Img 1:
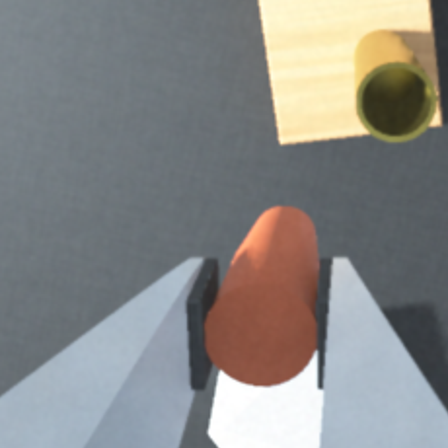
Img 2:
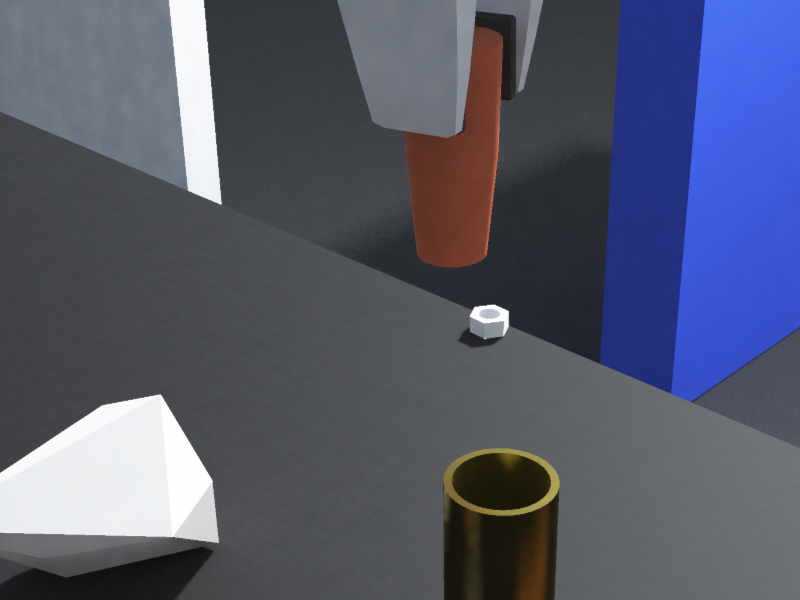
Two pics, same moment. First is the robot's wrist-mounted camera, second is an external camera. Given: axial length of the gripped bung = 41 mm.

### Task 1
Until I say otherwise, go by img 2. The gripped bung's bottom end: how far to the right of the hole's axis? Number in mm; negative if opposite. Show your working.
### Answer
Tip at (451, 252), hole at (501, 480)
Gap along the axis ≈ 28.9 mm
Pushed straight in, it lands at (452, 383)
Its miss has a component of 49.6 px to the left
Scale that way ≈ 5.33 px/mm
Offset = 49.6 / 5.33 = 9.3 mm
Answer: -9.3

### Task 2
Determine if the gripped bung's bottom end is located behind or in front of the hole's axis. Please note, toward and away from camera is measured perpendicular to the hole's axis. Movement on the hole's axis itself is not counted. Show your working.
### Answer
Img 2: tip at (451, 252), hole at (501, 480)
Img 1: tip at (285, 235), hole at (396, 102)
Let g be the gap along the axis, d the offset away from img 2's camera, and s the offset to the right in img 2
s ≈ -9.3 mm
In img 2 it looks 42.6 mm out along the axis: 0.82 g + 0.57 d + 0.01 s = 42.6
In img 1 it looks -31.4 mm across the axis (right is positive): -0.99 d - 0.15 s = -31.4
Solving: g = 29.0 mm, d = 33.1 mm
Answer: Behind
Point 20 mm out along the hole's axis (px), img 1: (402, 120)
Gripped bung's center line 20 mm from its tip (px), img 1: (275, 276)
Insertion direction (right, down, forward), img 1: [0.00, -0.19, 0.98]
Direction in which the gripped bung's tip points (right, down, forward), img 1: [0.00, -0.19, 0.98]
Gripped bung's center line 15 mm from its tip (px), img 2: (451, 178)
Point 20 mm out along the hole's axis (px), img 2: (503, 383)
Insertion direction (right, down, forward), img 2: [0.02, 0.89, 0.46]
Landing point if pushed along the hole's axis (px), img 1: (295, 191)

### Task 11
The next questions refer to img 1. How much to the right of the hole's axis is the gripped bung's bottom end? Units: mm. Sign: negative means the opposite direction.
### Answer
-24.8

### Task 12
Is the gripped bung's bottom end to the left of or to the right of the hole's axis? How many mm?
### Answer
24.8 mm left
